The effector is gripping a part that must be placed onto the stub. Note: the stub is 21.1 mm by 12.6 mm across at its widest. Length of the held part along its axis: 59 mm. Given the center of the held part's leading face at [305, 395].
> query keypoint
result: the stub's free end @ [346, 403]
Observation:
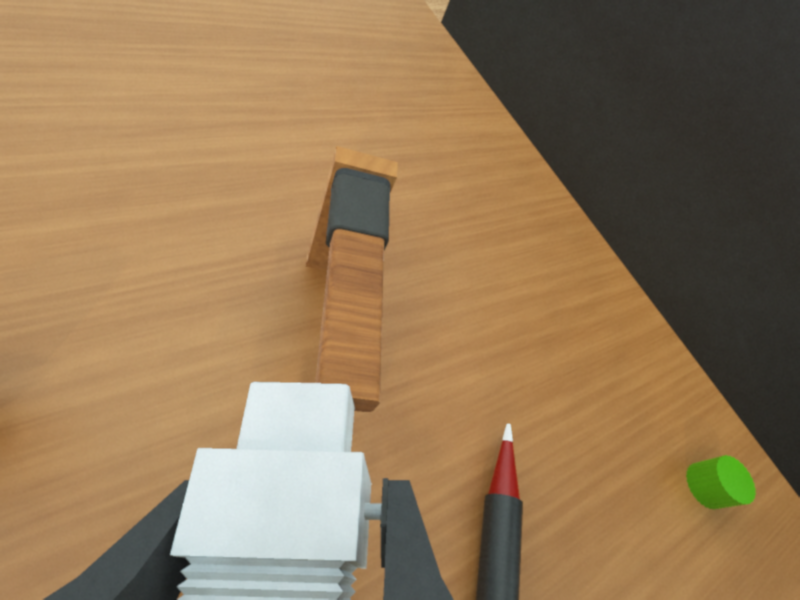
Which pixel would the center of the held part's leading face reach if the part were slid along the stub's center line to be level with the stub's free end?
[305, 394]
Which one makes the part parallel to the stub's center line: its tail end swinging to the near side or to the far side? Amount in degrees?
Far side, 0.2°
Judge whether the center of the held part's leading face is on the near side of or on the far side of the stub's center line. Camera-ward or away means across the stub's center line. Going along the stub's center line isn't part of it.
Near side
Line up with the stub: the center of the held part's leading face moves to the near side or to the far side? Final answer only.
Far side
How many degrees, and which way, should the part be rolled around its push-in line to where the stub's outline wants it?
18.7° clockwise.
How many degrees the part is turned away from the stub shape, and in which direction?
18.7° counterclockwise
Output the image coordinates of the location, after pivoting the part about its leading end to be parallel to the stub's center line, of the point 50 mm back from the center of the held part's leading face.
[283, 580]
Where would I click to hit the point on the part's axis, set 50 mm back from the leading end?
[278, 580]
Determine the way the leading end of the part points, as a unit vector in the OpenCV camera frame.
[0.03, -0.84, 0.54]
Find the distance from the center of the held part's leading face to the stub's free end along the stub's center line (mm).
0.6 mm
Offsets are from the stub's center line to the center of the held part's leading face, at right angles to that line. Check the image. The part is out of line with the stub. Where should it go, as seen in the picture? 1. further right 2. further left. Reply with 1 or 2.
1
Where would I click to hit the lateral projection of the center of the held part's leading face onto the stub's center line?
[346, 405]
